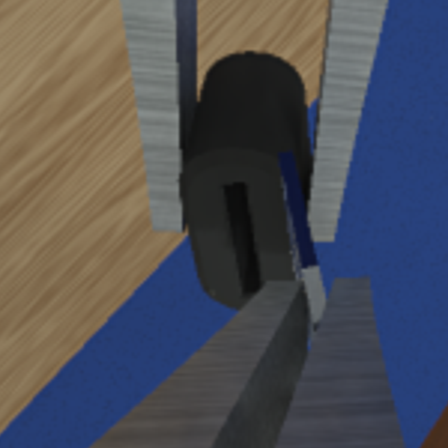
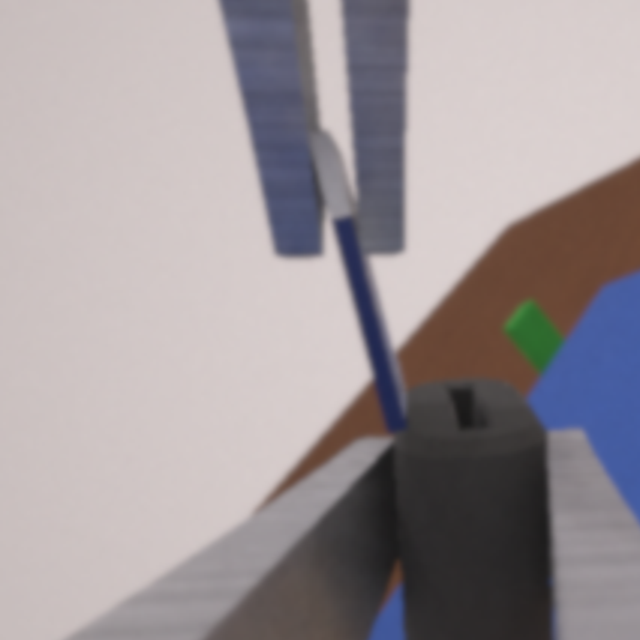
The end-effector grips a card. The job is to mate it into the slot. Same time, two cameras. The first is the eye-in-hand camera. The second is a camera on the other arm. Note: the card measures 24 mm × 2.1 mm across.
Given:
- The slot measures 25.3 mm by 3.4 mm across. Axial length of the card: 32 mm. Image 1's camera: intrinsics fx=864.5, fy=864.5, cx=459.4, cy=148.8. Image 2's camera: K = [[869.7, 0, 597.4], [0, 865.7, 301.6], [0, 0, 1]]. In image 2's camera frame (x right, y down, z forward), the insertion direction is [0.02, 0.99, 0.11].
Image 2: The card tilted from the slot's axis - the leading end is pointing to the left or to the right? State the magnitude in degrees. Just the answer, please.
right, 12 deg

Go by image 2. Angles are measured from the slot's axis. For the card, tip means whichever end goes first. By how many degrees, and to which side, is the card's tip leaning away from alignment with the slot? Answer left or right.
12 degrees, right

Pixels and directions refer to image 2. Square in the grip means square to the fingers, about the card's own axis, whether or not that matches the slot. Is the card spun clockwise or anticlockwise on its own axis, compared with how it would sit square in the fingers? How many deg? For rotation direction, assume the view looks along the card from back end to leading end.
0 deg

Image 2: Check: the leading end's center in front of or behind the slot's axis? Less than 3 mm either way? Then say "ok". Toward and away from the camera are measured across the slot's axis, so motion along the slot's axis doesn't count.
in front

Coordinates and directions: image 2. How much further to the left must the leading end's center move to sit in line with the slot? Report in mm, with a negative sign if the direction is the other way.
-9

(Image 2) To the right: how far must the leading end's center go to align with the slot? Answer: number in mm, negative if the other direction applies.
9

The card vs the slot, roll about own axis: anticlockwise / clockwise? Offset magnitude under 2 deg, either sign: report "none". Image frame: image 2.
none
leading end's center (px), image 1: (292, 209)
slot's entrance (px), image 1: (243, 243)
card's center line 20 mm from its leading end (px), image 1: (313, 307)
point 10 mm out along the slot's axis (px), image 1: (236, 290)
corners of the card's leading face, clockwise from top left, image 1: (277, 152), (292, 150), (305, 259), (292, 261)
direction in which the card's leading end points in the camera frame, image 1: [-0.28, -0.64, 0.71]
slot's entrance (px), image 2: (467, 403)
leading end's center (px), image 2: (397, 410)
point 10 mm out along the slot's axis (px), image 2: (464, 328)
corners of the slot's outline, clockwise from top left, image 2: (448, 385), (472, 383), (490, 426), (460, 428)
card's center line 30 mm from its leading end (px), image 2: (331, 161)
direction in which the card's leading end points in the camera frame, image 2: [0.22, 0.97, 0.12]
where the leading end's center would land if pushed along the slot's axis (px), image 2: (398, 425)
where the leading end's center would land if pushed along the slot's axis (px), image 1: (293, 200)

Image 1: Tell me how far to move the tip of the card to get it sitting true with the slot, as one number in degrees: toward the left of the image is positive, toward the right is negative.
-12°

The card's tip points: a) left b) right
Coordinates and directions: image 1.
a
